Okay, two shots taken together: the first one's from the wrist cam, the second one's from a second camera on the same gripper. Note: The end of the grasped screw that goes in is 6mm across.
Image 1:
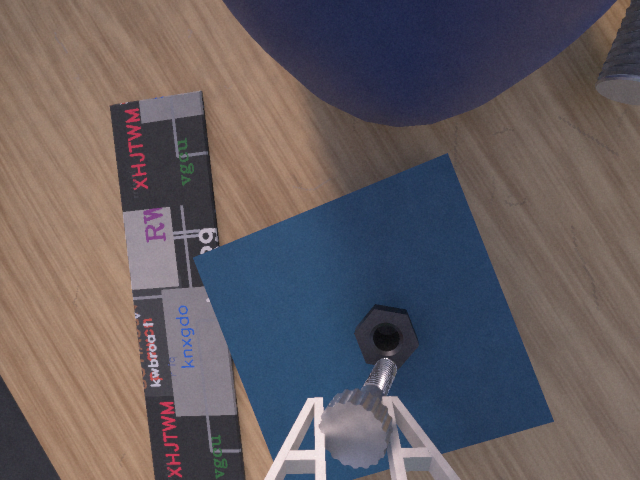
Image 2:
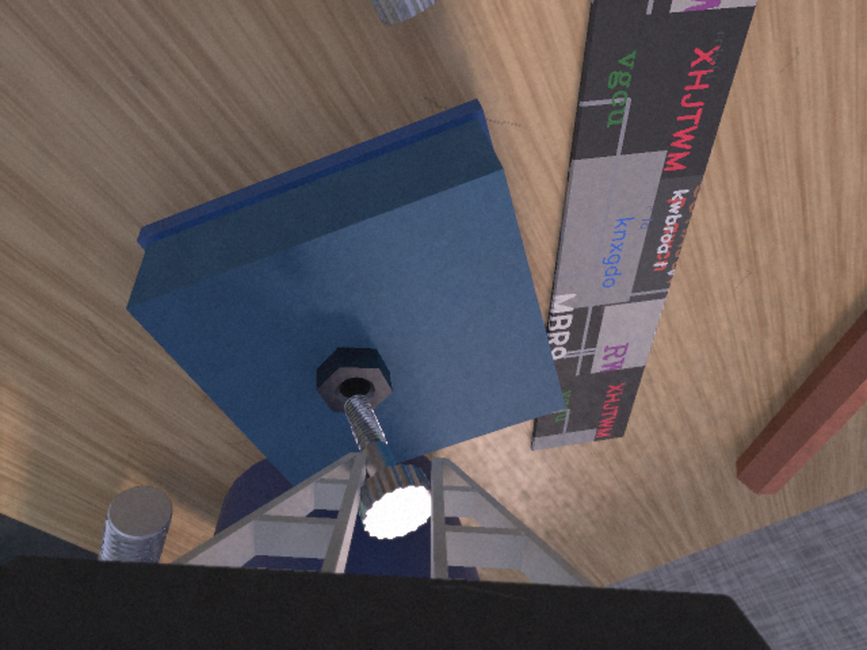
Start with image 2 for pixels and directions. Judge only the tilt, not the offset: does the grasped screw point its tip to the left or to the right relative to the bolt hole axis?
left

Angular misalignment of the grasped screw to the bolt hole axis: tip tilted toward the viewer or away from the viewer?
away

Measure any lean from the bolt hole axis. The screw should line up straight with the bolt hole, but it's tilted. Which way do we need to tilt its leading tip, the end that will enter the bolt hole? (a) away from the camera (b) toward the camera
b

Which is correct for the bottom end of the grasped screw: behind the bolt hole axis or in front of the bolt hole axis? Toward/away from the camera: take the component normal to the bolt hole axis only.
in front
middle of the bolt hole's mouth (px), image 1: [386, 339]
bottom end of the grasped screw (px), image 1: [386, 368]
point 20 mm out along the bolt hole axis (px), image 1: [385, 363]
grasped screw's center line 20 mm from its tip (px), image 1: [366, 406]
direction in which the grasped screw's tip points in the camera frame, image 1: [0.36, -0.17, 0.92]
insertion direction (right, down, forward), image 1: [0.16, -0.06, 0.98]
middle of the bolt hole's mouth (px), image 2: [355, 391]
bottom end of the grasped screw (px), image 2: [356, 404]
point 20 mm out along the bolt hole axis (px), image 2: [361, 459]
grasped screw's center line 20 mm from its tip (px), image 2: [382, 469]
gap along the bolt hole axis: 9 mm
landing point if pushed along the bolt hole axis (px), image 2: [353, 376]
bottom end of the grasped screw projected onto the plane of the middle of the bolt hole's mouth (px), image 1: [387, 357]

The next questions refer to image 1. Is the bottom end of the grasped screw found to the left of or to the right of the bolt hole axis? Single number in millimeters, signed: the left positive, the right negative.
0
